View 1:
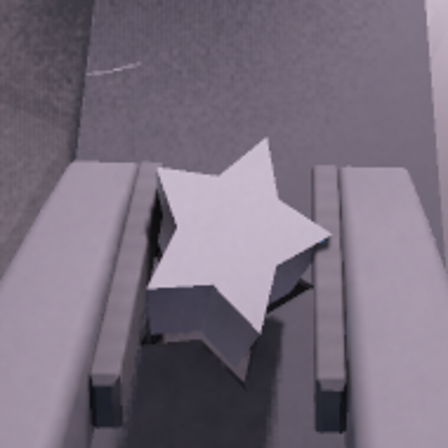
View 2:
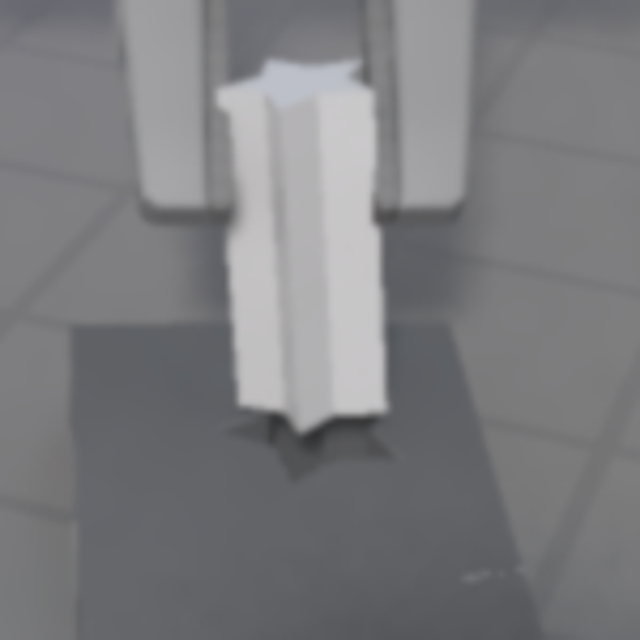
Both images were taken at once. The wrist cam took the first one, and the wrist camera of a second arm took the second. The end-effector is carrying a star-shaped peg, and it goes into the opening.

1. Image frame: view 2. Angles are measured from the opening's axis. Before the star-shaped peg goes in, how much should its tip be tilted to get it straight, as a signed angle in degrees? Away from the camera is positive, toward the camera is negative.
+6°
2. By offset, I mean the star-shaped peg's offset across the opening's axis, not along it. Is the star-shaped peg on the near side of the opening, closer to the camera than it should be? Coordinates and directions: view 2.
No
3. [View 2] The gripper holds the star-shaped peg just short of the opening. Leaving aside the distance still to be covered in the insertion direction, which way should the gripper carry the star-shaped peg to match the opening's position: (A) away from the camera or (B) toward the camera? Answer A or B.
B
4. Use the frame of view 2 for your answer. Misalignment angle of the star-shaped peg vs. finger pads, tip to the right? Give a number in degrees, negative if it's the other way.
+6
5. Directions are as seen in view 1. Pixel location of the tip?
[215, 289]
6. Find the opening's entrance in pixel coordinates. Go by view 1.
[217, 287]
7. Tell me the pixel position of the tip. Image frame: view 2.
[317, 397]
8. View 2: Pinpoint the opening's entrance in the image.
[316, 427]
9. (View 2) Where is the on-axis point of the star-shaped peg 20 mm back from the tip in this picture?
[306, 197]
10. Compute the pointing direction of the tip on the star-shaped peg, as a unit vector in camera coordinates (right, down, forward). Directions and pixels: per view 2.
[0.09, 0.86, 0.49]
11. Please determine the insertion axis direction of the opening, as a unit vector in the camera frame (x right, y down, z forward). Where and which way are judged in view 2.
[-0.01, 0.81, 0.59]
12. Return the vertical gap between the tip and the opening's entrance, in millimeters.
2.8
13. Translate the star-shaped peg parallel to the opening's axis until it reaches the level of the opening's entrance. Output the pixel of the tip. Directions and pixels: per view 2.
[315, 422]
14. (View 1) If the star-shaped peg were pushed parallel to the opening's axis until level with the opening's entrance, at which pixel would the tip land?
[216, 296]
